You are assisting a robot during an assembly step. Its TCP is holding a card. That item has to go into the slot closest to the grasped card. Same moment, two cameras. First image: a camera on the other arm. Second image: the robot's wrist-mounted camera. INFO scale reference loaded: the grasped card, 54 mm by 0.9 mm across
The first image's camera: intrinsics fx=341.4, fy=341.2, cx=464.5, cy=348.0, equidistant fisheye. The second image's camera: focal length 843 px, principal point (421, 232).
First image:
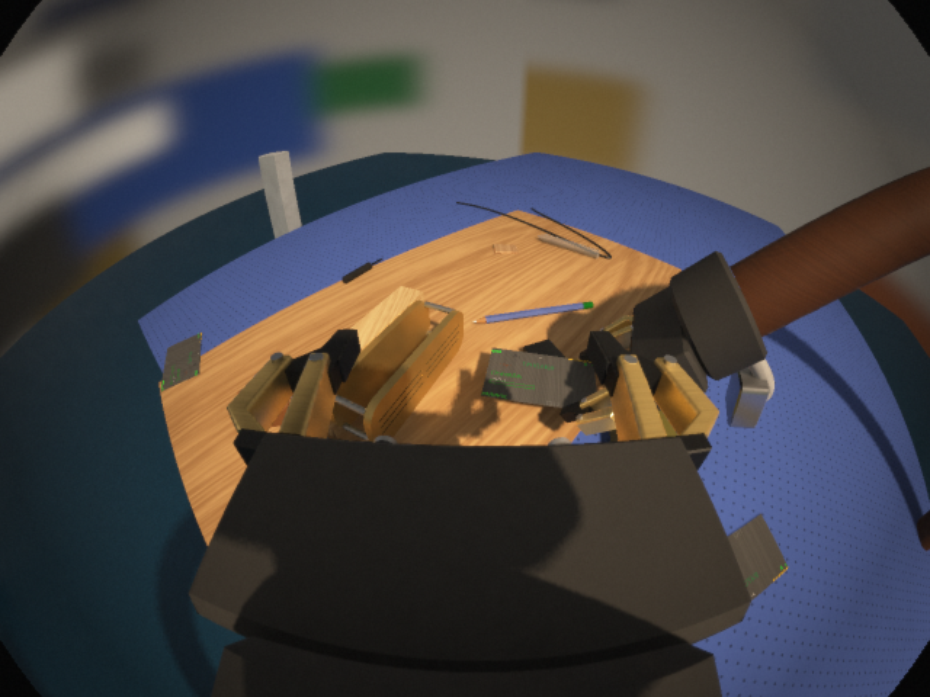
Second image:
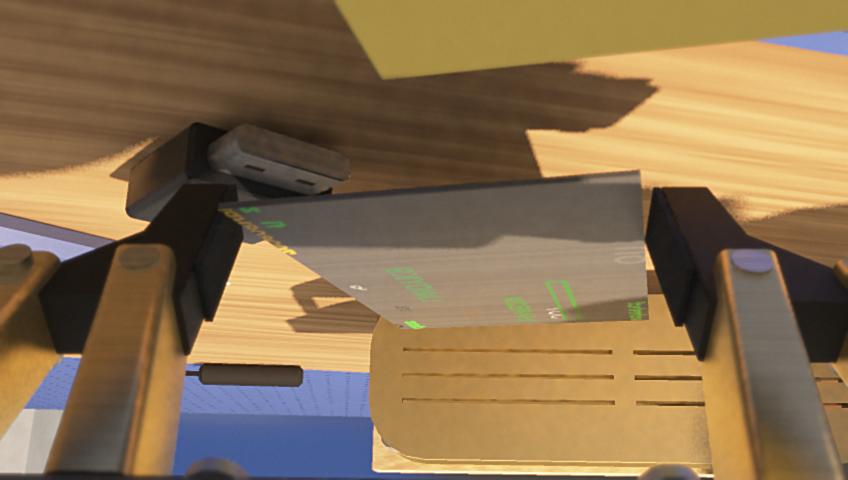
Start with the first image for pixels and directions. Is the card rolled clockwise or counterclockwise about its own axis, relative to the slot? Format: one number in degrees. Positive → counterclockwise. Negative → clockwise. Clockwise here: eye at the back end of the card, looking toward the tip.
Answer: 0

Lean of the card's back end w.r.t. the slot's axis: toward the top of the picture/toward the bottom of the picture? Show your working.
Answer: Tip at (487, 370)
50 mm back along its center line: (551, 379)
If it were straight, that would be at (548, 390)
The difference has a component of 11.5 px toward the top of the picture
At about 1.33 px/mm, that's 11.5 / 1.33 = 8.6 mm
Its back end leans asin(8.6 / 50) = 10° that way, so its tip points toward the bottom of the picture
Final answer: up

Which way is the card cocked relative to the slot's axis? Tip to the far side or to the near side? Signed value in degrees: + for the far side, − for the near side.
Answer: -10
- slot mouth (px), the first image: (444, 355)
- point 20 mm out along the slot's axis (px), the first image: (466, 363)
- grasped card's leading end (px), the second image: (520, 322)
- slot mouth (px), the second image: (507, 350)
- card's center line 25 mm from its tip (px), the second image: (500, 297)
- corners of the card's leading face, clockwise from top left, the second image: (407, 325), (641, 316), (642, 320), (407, 329)
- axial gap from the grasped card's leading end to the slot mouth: 37.4 mm
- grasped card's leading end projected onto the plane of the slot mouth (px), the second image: (507, 351)
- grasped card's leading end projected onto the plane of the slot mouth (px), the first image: (444, 355)
